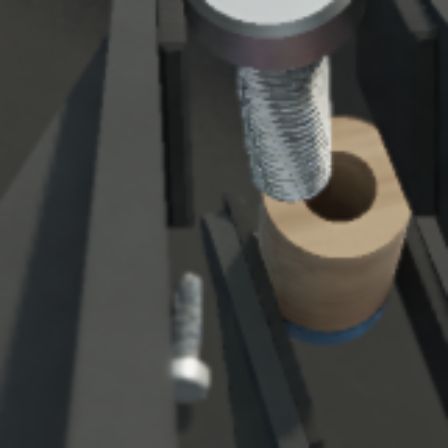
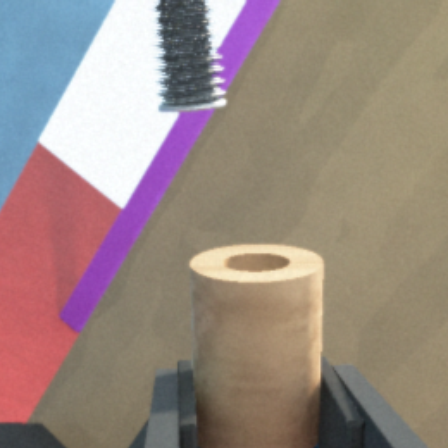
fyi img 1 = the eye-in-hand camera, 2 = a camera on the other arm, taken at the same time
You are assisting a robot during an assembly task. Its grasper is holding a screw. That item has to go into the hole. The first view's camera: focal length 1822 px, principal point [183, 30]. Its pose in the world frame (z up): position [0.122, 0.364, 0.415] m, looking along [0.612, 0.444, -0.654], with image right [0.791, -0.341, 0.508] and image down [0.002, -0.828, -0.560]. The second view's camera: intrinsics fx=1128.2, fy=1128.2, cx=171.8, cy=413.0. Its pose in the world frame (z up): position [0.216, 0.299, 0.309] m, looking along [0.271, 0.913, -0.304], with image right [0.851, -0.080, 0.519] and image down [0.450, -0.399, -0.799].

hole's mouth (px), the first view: [338, 186]
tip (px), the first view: [291, 167]
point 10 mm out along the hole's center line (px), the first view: [345, 147]
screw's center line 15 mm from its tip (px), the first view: [284, 90]
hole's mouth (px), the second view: [256, 262]
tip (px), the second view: [191, 108]
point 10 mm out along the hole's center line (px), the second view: [256, 180]
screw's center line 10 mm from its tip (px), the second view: [183, 14]
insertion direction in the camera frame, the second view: [0.03, 0.91, 0.40]
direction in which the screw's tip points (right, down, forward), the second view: [0.10, 0.94, 0.33]
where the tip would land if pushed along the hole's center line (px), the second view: [195, 274]
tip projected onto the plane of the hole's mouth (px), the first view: [283, 241]
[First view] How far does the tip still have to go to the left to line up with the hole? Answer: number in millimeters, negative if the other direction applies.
-5
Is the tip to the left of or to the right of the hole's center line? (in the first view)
left
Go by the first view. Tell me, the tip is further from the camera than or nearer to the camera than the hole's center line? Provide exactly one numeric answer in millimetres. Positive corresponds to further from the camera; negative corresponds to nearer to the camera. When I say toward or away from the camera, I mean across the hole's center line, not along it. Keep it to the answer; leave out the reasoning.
-7
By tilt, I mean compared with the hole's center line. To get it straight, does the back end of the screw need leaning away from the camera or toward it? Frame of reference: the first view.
Toward the camera
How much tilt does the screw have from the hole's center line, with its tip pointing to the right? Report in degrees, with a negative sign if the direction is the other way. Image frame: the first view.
5.3
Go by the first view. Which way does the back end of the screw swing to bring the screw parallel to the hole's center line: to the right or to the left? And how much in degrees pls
5.3° right
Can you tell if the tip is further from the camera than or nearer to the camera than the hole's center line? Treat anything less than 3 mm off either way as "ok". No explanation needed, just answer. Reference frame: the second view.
nearer
